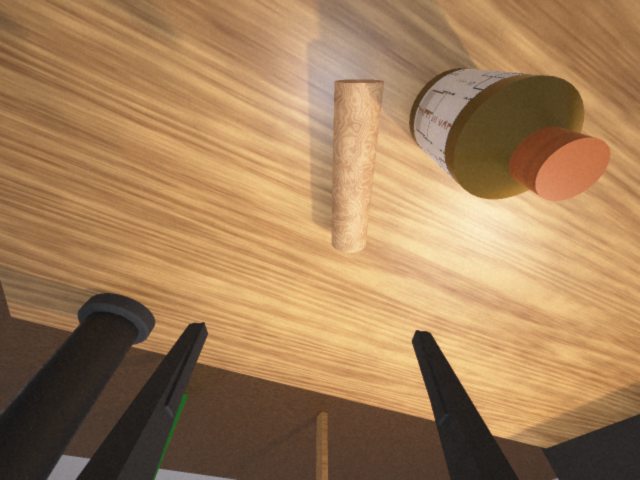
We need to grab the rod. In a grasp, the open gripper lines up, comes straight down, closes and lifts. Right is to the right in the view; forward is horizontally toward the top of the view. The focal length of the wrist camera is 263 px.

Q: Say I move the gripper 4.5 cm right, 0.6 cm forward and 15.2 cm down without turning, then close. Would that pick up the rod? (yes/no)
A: yes
